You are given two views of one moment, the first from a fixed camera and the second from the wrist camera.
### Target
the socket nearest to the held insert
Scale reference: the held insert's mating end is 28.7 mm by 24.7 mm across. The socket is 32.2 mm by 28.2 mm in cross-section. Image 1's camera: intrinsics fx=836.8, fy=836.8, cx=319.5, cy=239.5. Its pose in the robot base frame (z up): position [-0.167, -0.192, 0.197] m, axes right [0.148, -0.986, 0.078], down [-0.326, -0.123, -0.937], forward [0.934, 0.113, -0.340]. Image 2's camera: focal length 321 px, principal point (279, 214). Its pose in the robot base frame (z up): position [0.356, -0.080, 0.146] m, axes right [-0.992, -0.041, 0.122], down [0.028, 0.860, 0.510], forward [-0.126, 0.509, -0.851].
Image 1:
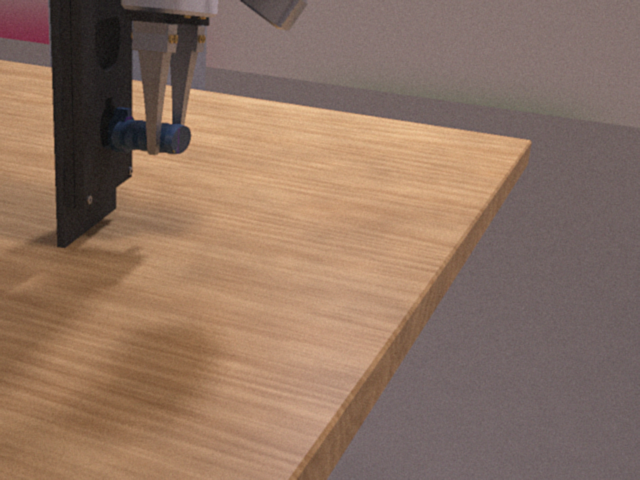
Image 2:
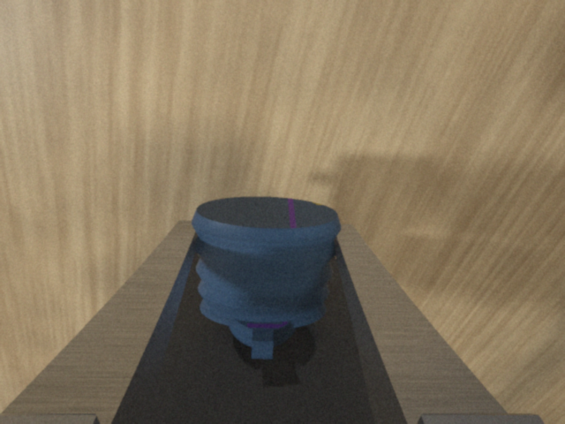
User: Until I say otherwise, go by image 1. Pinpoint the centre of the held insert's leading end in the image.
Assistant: (115, 132)

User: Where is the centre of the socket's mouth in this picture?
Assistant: (109, 126)

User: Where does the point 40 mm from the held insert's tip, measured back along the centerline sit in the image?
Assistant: (173, 138)

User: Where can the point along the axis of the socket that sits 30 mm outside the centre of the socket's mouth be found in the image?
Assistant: (153, 131)

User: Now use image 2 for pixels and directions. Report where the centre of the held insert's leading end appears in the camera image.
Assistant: (262, 320)

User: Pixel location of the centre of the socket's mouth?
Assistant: (275, 334)

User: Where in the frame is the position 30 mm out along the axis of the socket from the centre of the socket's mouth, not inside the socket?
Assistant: (279, 268)

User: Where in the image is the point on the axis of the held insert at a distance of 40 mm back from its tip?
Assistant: (267, 226)

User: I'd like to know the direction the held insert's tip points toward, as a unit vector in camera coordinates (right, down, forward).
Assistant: [-0.06, 0.86, 0.51]

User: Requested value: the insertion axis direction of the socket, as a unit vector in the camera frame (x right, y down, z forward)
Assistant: [-0.04, 0.86, 0.51]

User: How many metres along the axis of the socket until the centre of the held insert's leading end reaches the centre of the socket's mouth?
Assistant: 0.003 m

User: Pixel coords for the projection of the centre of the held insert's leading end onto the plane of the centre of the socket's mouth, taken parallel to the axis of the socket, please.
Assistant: (262, 324)

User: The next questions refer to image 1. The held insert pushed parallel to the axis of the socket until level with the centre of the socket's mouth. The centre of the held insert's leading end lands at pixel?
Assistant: (111, 132)

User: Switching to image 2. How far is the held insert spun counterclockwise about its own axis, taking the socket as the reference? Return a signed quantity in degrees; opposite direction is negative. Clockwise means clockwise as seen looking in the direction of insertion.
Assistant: -5.8

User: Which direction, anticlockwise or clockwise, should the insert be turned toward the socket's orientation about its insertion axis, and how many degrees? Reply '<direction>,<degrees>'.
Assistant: anticlockwise,5.8

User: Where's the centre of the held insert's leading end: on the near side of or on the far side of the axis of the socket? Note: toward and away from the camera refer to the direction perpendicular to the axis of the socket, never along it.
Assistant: far side

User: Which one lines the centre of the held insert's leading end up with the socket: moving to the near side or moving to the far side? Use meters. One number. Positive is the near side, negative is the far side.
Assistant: 0.004

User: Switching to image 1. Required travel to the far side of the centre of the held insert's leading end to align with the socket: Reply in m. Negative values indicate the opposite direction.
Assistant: -0.005

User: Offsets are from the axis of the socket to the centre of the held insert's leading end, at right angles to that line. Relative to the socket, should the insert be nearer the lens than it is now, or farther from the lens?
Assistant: Nearer
